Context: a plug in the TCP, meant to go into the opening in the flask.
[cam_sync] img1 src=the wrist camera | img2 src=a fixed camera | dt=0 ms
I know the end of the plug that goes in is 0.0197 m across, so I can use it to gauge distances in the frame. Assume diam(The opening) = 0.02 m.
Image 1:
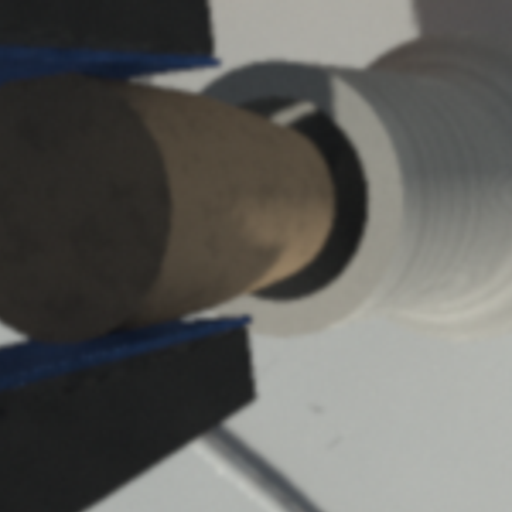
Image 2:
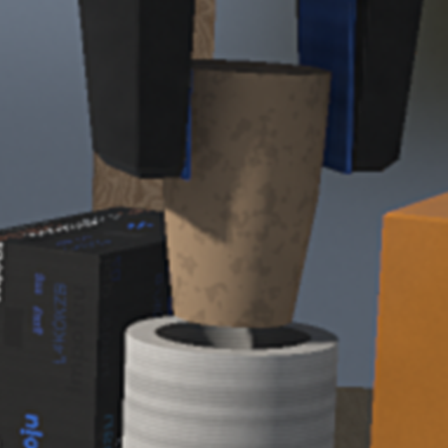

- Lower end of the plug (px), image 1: [263, 200]
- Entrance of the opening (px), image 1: [276, 199]
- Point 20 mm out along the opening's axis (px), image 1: [159, 207]
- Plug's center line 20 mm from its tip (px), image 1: [141, 204]
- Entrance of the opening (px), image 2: [232, 334]
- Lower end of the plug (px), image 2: [233, 316]
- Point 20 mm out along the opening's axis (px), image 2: [239, 177]
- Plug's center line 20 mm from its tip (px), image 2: [242, 159]
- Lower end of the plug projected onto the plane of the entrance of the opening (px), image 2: [232, 334]
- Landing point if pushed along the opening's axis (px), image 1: [274, 199]
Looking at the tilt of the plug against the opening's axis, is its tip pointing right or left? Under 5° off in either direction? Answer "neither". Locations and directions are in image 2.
neither
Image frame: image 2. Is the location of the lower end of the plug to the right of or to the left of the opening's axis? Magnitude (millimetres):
0.0 mm
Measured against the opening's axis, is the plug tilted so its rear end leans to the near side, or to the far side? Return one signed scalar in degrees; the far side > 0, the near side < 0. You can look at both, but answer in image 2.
0.4
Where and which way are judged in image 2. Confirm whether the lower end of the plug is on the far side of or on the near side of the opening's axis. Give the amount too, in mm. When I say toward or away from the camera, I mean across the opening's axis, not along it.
Far side, 0.1 mm
